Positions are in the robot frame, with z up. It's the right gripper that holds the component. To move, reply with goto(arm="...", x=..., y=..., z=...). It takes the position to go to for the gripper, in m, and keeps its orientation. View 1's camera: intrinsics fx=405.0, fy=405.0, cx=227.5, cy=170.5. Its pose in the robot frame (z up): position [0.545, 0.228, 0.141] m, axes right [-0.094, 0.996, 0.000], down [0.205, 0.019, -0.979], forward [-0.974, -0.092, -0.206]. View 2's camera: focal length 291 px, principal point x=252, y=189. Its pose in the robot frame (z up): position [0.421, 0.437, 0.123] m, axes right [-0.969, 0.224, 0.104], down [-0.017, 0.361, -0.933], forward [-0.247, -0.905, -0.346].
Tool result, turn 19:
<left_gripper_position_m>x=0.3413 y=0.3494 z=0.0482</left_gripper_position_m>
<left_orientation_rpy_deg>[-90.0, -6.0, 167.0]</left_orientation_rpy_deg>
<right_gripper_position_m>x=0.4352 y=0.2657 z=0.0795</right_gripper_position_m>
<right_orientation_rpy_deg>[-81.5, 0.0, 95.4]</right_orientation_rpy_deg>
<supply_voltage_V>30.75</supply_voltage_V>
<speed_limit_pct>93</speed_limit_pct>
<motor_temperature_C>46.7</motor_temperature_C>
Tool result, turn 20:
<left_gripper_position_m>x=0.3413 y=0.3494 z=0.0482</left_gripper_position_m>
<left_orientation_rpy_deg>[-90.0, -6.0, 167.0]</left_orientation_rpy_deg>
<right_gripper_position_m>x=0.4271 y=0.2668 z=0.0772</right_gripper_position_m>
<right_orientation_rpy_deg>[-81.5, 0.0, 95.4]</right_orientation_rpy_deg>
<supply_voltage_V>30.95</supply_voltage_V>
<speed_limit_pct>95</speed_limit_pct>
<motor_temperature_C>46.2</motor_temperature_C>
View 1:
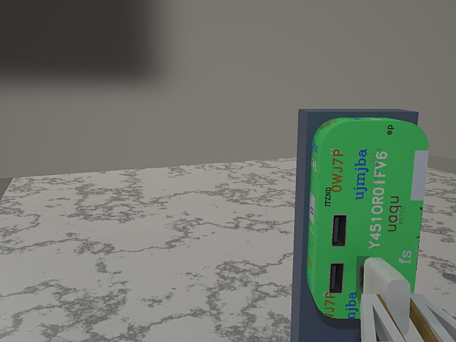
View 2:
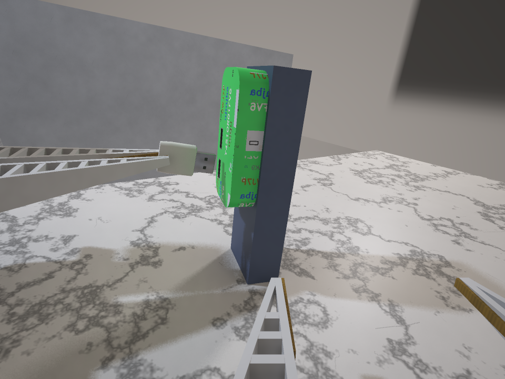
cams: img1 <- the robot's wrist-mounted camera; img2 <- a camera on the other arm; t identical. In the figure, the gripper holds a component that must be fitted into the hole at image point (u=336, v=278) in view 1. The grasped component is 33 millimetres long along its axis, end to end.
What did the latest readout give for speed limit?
95%
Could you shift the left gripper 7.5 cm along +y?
goto(arm="left", x=0.3413, y=0.4244, z=0.0482)
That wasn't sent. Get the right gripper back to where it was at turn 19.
goto(arm="right", x=0.4352, y=0.2657, z=0.0795)
